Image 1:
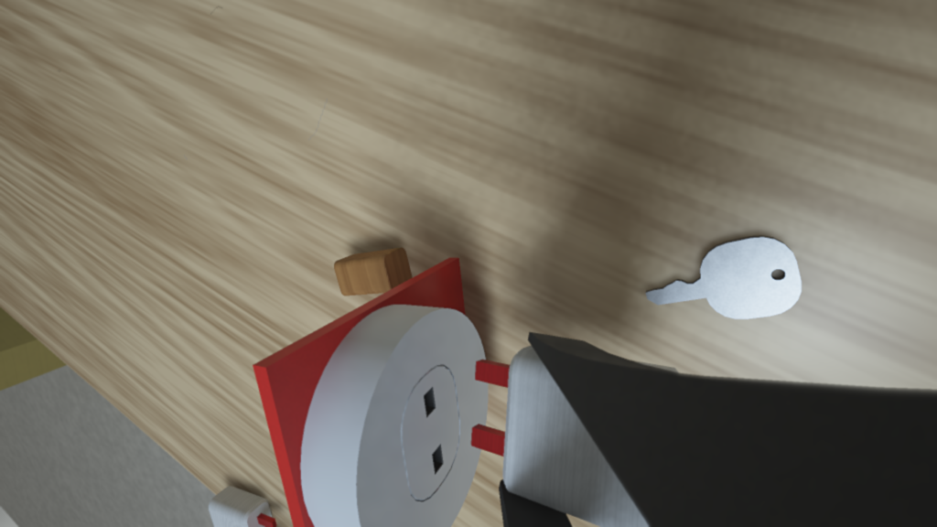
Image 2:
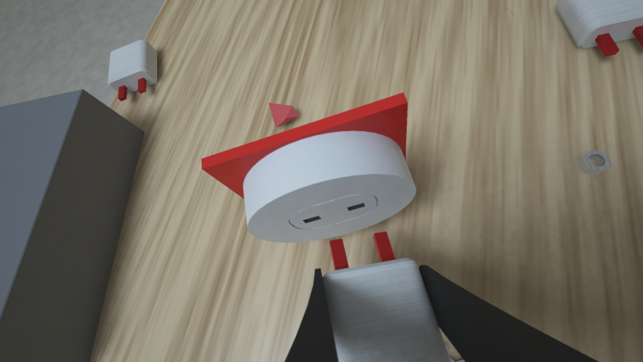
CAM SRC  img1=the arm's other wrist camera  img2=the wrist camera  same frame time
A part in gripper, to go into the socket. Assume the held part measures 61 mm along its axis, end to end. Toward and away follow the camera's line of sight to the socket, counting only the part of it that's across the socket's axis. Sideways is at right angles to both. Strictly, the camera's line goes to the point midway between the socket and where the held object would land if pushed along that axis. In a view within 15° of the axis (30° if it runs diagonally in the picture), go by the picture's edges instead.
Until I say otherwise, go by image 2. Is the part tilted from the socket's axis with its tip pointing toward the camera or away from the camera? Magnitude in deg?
Away, 6 deg

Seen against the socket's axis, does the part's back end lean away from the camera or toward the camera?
Toward

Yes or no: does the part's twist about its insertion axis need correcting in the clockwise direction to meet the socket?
No

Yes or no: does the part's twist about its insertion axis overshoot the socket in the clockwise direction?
Yes

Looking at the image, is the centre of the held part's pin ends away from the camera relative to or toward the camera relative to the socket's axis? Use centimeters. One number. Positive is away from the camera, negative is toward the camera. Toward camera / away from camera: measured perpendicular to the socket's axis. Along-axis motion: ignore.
0.91

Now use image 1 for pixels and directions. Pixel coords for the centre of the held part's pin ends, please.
(475, 401)

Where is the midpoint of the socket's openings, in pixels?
(433, 431)

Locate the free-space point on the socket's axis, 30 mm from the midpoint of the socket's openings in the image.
(518, 451)

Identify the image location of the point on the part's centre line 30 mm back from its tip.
(560, 425)

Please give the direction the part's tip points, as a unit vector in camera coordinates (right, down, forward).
[-0.84, -0.06, 0.54]

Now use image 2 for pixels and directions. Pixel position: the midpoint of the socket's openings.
(334, 213)

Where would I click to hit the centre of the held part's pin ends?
(357, 236)

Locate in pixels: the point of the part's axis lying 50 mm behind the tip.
(387, 353)

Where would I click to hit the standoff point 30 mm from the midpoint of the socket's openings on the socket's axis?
(349, 277)

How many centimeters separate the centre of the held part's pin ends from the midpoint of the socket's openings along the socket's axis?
1.16 cm

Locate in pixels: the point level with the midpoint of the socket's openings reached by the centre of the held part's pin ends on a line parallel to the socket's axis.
(351, 214)

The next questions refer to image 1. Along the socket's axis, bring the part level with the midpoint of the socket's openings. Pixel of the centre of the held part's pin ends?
(445, 396)

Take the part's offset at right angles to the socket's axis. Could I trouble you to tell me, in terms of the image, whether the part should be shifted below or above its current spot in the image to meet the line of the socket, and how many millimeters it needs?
Below, 11.8 mm

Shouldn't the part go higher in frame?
No
